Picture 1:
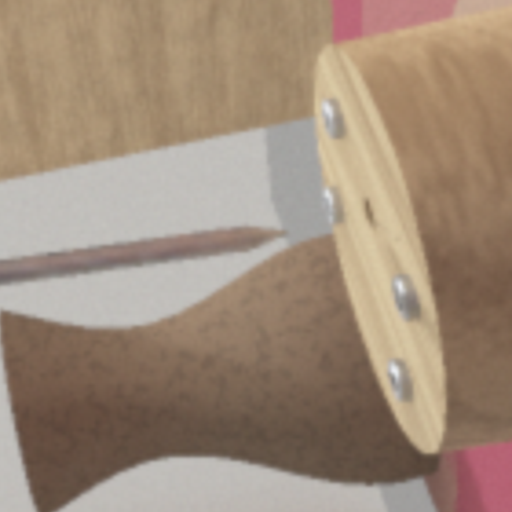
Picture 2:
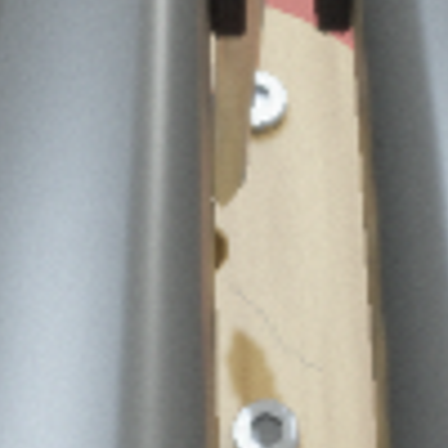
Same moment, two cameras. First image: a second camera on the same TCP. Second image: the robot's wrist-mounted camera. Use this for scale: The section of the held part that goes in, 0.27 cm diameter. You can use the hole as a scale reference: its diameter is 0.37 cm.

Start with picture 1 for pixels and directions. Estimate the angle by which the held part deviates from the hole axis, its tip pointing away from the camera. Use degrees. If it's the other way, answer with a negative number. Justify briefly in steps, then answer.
If it were straight, the held part would be seen about 83° from end-on
It's seen about 78° from end-on
Its tail end leans 83 - 78 = 5° nearer to the camera, so its tip points further from the camera
So: +5
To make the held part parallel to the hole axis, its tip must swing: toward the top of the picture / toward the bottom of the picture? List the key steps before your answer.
Tip at (287, 232)
20 mm back along its center line: (93, 259)
If it were straight, that would be at (95, 268)
The difference has a component of 9.2 px toward the top of the picture
At about 9.44 px/mm, that's 9.2 / 9.44 = 1.0 mm
Its tail end leans asin(1.0 / 20) = 3° that way, so its tip points toward the bottom of the picture
So: up
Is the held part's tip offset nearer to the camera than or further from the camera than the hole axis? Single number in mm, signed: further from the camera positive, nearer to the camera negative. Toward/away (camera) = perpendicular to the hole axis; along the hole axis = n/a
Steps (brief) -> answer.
Picture 1: tip at (287, 232), hole at (369, 216)
Picture 2: tip at (221, 206), hole at (198, 249)
Let g be the gap along the axis, d the offset away from picture 1's camera, and s the offset downward in picture 1
s ≈ 0.1 mm
In picture 1 it looks 8.1 mm out along the axis: 0.98 g + 0.19 d = 8.1
In picture 2 it looks 1.7 mm across the axis (right is positive): -0.76 d - 0.65 s = 1.7
Solving: g = 8.7 mm, d = -2.3 mm
So: -2.3
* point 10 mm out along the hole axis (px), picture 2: (192, 176)
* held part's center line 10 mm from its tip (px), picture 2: (229, 128)
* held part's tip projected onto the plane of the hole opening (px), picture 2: (226, 268)
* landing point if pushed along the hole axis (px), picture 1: (373, 216)
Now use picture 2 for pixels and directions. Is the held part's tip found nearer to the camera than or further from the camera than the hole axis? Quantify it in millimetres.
1.6 mm nearer
